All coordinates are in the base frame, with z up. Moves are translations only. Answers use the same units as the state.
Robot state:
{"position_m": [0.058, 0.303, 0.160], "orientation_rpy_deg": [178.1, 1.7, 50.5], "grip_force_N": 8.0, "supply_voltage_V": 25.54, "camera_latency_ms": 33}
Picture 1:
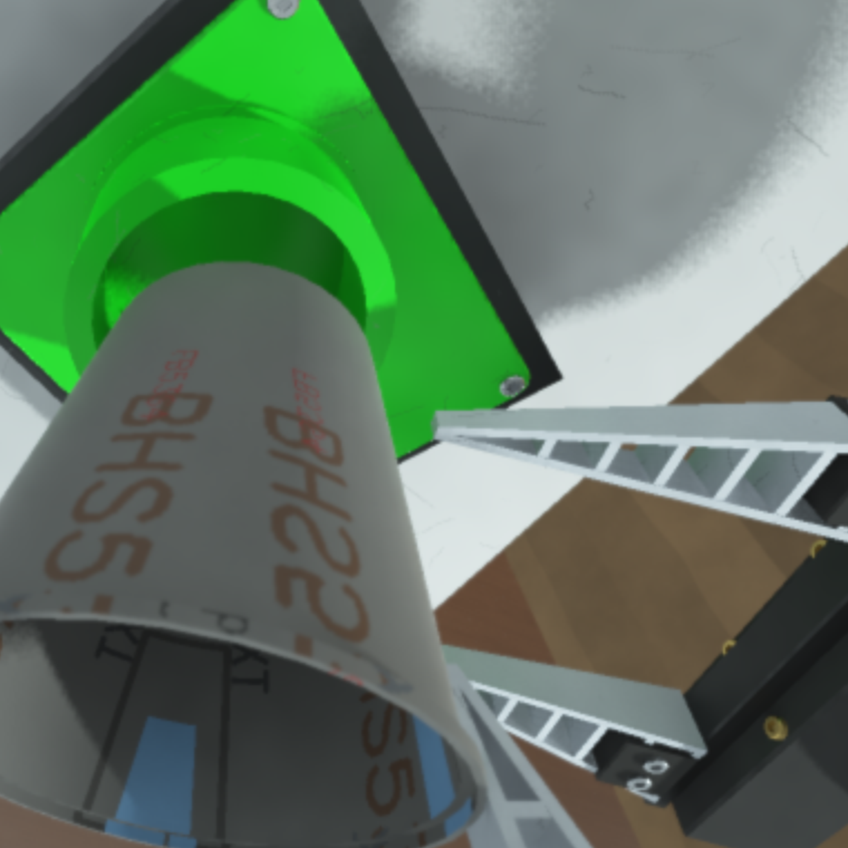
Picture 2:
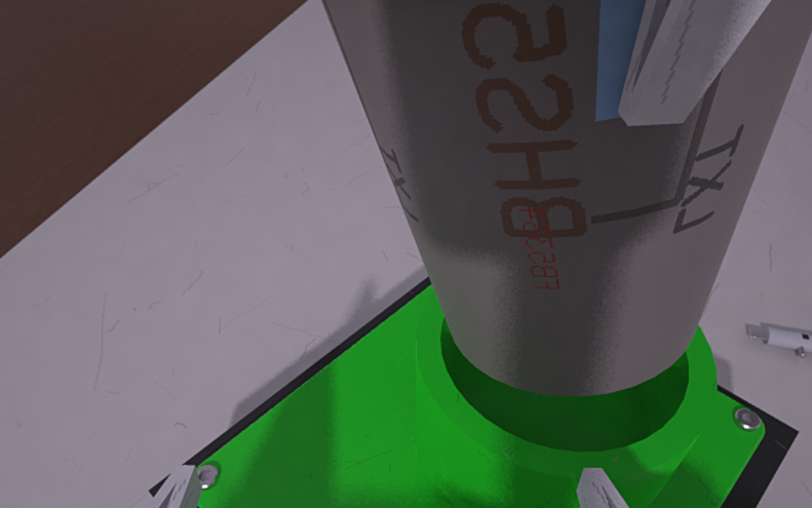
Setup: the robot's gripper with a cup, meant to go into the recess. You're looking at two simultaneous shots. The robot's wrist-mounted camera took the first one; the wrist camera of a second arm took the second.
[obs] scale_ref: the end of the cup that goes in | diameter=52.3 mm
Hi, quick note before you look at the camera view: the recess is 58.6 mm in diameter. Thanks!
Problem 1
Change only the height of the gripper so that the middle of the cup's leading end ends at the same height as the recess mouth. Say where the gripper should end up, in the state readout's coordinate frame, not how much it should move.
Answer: [0.058, 0.303, 0.144]
